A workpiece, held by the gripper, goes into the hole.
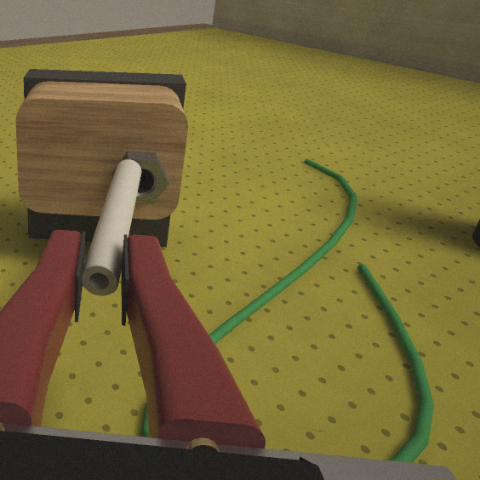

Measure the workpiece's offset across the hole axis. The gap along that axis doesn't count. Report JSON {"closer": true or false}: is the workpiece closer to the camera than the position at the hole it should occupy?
{"closer": true}
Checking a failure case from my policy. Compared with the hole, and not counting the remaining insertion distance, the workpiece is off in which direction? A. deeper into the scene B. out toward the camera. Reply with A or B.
B
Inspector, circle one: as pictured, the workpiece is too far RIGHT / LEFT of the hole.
Left
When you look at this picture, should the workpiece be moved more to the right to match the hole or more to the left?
right
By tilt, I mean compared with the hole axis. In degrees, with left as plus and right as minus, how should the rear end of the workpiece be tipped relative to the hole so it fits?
-7°
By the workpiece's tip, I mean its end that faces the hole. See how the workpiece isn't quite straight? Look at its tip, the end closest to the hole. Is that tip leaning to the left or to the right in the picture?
Right
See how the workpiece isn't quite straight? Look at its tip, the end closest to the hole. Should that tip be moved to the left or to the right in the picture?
Left
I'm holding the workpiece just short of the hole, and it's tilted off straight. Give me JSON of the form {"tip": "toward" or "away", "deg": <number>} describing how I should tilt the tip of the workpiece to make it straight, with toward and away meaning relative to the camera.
{"tip": "toward", "deg": 2}
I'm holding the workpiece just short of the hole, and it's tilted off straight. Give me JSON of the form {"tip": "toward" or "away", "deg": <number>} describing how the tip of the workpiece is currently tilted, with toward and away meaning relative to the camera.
{"tip": "away", "deg": 2}
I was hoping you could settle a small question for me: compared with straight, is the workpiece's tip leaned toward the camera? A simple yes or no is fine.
No
